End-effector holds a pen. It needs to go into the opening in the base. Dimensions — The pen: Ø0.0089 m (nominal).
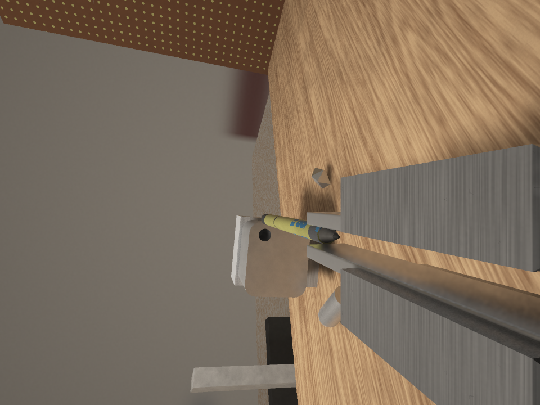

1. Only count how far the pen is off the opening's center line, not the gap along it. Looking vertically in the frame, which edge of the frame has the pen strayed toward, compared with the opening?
The top edge
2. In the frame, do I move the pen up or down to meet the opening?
down
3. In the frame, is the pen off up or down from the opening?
up
